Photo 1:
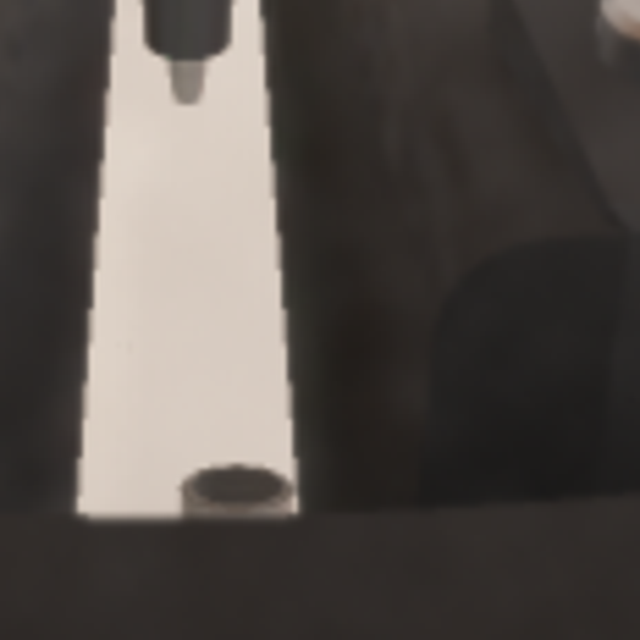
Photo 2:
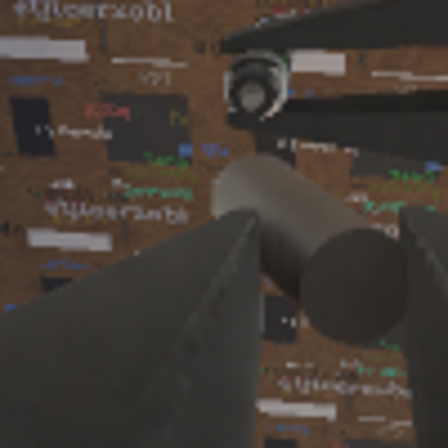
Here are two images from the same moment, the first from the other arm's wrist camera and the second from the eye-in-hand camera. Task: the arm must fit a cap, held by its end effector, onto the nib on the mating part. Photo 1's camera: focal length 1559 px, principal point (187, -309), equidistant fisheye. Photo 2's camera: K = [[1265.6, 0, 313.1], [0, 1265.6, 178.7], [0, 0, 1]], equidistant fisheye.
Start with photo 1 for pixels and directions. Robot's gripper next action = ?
Tilt the cap's rear end 16.8° farther from the camera, pivoting on its leading end. Move the cap 0.0056 m left and 0.0031 m farther from the camera. Then slide it straight on.
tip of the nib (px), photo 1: (187, 98)
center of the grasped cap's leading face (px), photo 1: (237, 485)
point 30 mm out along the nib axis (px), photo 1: (187, 340)
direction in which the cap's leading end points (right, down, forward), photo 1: [0.01, -1.00, 0.07]
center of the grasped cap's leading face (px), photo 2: (256, 198)
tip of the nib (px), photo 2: (250, 101)
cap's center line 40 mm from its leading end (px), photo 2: (343, 274)
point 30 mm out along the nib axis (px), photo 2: (239, 134)
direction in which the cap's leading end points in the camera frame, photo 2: [-0.28, -0.19, 0.94]
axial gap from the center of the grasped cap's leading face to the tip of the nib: 0.0487 m
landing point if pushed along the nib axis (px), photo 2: (270, 131)
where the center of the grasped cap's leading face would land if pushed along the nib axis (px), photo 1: (244, 113)

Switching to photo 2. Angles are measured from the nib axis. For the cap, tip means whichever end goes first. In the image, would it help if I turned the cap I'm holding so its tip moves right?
Yes

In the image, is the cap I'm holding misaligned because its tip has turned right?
No
